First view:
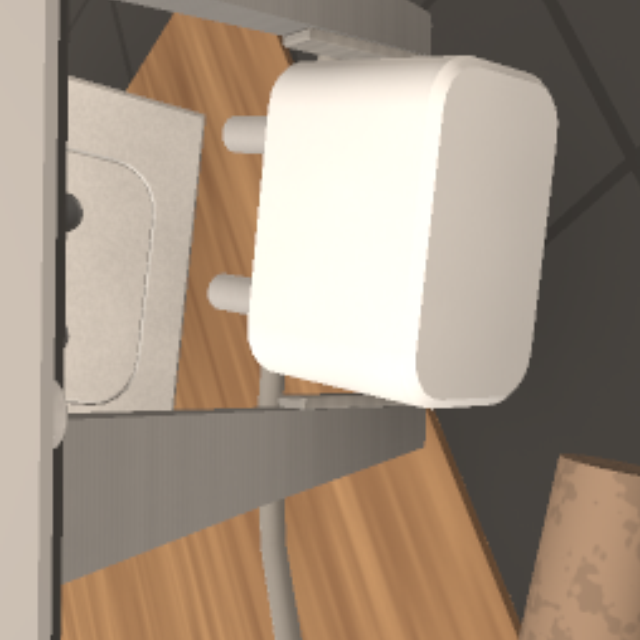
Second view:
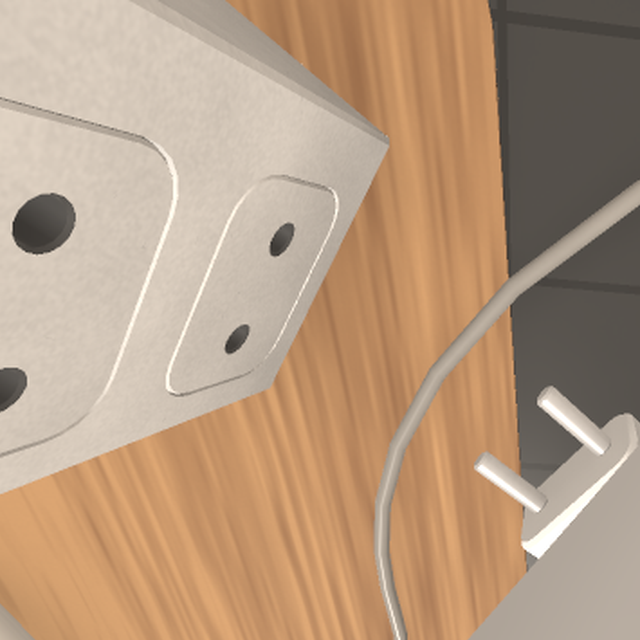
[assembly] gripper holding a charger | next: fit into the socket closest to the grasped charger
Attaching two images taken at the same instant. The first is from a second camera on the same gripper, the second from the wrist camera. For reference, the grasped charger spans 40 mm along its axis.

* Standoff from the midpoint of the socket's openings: 45.1 mm
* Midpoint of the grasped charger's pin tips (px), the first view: (226, 213)
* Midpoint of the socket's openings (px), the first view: (57, 273)
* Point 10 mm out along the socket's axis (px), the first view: (86, 270)
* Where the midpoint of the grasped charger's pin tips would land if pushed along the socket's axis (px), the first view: (66, 238)
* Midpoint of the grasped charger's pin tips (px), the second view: (510, 427)

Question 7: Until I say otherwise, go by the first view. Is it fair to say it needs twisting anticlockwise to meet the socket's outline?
No

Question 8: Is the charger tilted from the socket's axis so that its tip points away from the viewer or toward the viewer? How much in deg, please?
Toward, 6 deg

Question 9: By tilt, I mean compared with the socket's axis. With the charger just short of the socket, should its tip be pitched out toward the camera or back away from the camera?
Back away from the camera
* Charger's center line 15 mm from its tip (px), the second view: (567, 474)
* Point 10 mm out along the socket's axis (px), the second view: (317, 331)
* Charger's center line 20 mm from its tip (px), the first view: (344, 224)
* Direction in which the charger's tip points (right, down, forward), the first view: [-0.71, -0.14, 0.69]
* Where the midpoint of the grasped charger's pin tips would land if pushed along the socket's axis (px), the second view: (274, 261)
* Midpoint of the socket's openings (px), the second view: (258, 291)

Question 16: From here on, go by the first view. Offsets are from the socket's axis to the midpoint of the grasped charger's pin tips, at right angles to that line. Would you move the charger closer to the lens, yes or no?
Yes

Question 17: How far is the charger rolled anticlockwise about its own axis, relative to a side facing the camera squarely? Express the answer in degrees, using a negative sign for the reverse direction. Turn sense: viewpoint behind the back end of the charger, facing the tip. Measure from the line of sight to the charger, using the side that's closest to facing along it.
0

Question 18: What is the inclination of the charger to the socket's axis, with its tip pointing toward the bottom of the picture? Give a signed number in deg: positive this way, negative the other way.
-9

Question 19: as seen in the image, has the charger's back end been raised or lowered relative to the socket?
it's been lowered.

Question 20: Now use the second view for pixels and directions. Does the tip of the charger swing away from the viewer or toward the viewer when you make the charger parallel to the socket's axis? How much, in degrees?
Away, 11 deg

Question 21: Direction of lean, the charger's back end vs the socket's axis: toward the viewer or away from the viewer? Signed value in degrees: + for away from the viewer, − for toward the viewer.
+11

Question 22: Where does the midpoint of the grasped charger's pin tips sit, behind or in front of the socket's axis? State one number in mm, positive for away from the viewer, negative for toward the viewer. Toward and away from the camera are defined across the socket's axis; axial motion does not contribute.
-1.1

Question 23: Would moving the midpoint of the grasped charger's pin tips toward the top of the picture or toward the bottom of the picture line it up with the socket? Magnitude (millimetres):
Down, 5.5 mm

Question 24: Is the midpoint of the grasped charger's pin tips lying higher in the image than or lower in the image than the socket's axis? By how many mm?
Higher, 5.5 mm
